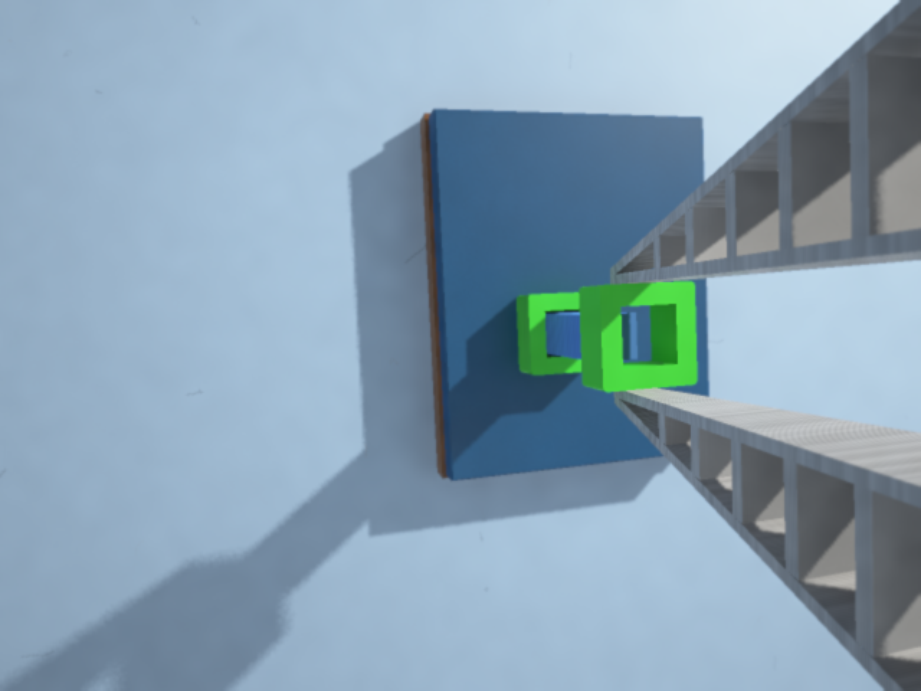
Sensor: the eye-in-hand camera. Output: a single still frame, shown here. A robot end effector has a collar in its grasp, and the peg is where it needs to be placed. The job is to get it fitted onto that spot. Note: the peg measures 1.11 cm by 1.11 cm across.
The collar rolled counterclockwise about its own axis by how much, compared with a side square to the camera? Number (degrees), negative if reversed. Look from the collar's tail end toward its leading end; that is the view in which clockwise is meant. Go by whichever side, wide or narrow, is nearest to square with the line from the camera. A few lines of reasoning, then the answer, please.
Across its leading end, its midline runs from (623, 285) to (626, 382)
Square to the camera, that would run from (628, 285) to (621, 383)
So it's rolled about 7° counterclockwise
So: 7
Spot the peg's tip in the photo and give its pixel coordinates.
(615, 337)
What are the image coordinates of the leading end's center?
(625, 334)
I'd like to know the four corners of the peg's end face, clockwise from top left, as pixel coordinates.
(593, 314), (636, 312), (637, 358), (594, 362)
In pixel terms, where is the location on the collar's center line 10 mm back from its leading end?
(648, 335)
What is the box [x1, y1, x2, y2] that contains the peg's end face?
[593, 312, 637, 362]
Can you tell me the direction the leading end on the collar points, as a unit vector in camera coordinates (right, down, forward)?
[-0.24, -0.04, 0.97]
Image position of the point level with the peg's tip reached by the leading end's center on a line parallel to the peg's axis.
(615, 333)
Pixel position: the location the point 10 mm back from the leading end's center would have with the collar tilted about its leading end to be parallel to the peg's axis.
(648, 335)
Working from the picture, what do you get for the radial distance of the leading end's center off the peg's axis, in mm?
0.8
